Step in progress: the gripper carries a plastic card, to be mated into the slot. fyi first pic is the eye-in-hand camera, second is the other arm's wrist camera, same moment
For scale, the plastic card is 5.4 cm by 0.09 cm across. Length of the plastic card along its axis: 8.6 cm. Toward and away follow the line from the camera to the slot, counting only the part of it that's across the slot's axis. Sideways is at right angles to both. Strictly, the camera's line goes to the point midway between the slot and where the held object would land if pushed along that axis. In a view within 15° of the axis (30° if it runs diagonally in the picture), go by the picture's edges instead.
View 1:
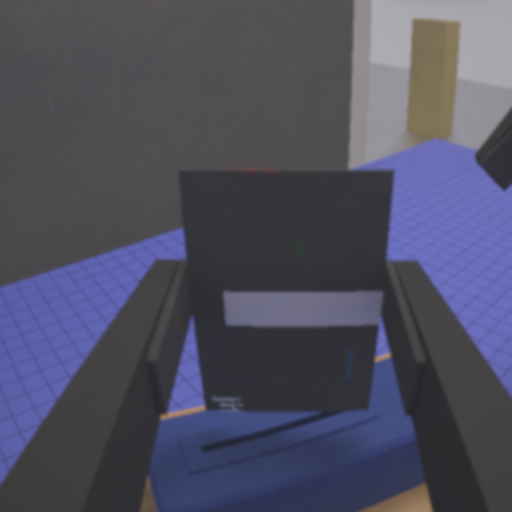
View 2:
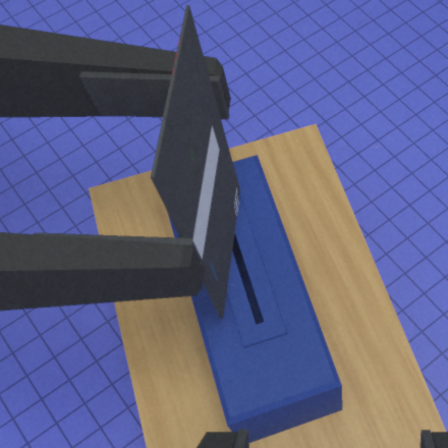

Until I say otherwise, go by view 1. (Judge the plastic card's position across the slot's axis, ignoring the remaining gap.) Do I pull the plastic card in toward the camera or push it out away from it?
Push it out away from the camera, 1.2 mm.
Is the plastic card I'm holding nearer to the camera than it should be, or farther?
It's nearer than it should be.
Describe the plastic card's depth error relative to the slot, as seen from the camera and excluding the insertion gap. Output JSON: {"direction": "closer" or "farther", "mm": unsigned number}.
{"direction": "closer", "mm": 1.2}
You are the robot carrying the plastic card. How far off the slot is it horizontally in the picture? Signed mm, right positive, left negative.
+2.1 mm
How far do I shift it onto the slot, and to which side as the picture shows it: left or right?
2.1 mm to the left
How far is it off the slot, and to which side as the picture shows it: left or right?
2.1 mm to the right
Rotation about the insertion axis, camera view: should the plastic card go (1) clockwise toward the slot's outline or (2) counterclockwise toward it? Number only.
2
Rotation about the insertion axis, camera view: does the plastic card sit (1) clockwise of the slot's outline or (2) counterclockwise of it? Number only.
1
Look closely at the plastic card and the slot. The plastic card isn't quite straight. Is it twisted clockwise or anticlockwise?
clockwise
